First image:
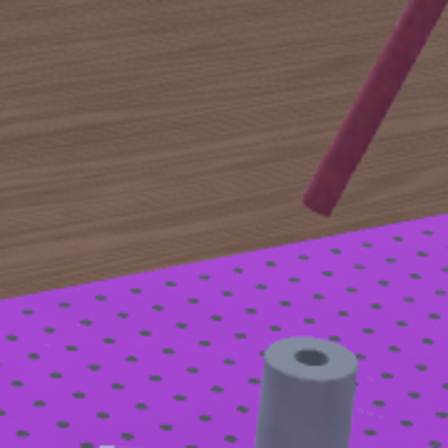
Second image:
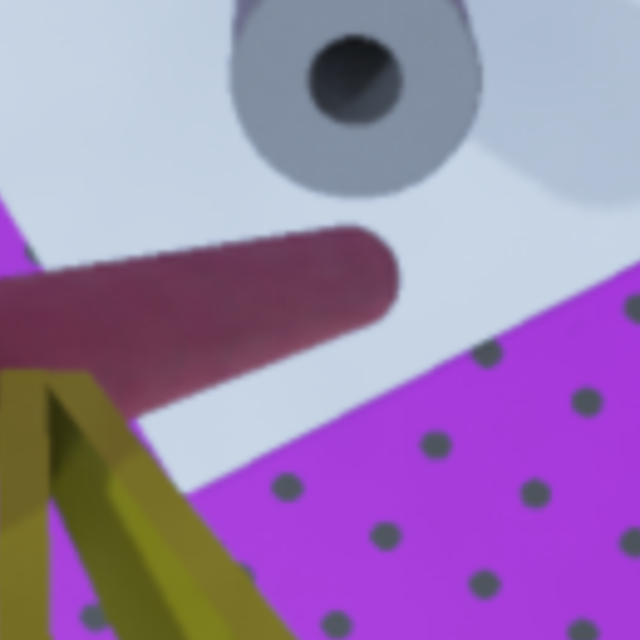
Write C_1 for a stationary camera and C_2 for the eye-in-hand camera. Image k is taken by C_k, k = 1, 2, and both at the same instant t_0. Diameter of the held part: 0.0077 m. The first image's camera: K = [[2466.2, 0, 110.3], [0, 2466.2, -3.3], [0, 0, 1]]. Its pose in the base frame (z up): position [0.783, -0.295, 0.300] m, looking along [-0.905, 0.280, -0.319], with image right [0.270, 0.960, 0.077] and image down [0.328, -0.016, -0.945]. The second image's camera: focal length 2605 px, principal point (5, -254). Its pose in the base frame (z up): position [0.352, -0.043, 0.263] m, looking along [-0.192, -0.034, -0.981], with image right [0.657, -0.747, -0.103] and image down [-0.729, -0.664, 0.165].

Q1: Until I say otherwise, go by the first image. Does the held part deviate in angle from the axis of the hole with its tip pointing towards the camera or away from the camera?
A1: towards
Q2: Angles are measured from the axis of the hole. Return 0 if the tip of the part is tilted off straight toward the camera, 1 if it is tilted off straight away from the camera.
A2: 0
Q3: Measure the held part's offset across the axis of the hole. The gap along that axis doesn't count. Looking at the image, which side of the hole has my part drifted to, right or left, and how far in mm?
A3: Left, 2.9 mm
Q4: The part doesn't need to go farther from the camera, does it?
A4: No, it doesn't.
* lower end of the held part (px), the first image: (315, 206)
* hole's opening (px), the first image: (311, 357)
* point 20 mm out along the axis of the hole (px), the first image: (320, 279)
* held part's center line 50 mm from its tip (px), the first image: (418, 18)
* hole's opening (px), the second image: (355, 80)
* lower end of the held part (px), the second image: (348, 277)
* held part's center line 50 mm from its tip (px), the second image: (195, 318)
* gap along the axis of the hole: 36.4 mm
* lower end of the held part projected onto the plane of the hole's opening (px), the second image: (337, 124)
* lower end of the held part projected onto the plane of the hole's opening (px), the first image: (299, 350)
